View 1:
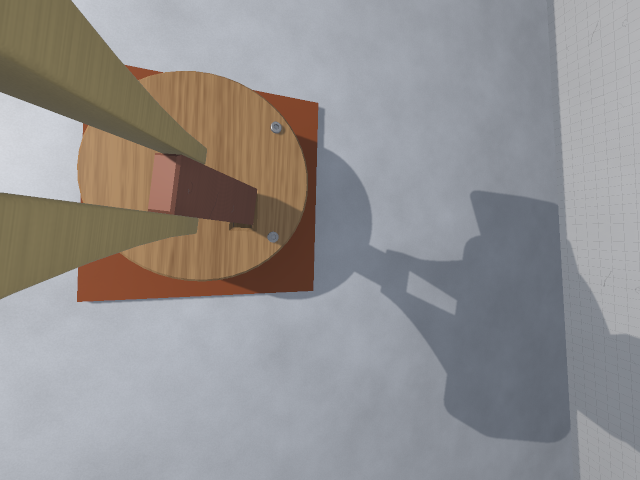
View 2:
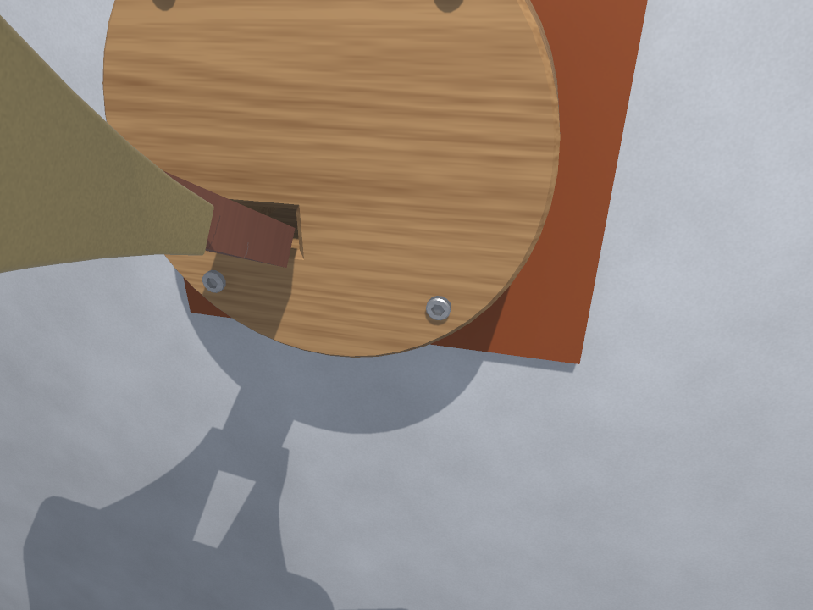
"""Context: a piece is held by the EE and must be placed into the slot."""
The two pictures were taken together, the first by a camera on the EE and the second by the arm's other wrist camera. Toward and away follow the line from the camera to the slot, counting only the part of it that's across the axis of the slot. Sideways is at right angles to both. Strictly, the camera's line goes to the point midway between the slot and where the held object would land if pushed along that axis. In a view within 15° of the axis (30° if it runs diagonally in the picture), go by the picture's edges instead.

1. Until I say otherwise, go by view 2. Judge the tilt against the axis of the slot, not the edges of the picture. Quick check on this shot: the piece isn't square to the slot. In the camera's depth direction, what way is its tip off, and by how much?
Away from the camera, 19°
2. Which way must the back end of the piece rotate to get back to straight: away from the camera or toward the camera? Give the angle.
Away from the camera, 19°
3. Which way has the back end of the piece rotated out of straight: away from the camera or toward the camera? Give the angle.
Toward the camera, 19°
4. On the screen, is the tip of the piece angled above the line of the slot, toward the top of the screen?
No
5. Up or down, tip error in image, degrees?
Down 22°
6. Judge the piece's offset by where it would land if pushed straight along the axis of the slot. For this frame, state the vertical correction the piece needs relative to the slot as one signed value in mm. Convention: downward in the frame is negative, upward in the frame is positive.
+2.0 mm
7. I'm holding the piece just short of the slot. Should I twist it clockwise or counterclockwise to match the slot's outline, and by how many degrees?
Counterclockwise, 6 degrees.
